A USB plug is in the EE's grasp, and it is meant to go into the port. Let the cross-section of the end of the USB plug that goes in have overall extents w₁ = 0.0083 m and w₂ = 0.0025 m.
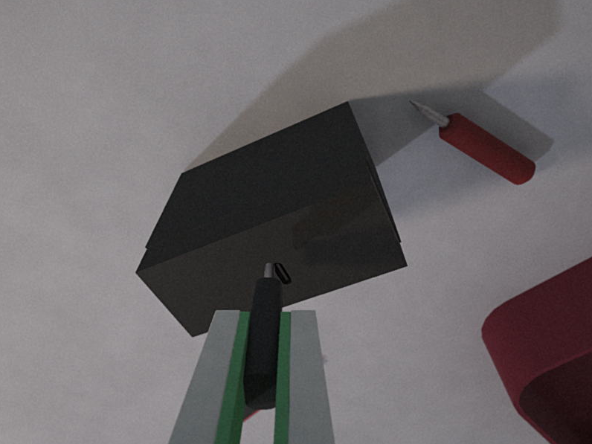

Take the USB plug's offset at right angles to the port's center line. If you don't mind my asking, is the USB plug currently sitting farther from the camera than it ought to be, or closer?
closer

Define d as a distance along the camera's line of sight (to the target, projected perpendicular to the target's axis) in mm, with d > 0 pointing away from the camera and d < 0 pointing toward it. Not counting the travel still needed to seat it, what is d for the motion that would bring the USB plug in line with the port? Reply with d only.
6.3

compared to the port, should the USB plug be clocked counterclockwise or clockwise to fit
counterclockwise

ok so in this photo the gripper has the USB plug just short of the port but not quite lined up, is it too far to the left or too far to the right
too far to the left

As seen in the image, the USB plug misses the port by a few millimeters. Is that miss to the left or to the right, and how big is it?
To the left, 3.2 mm
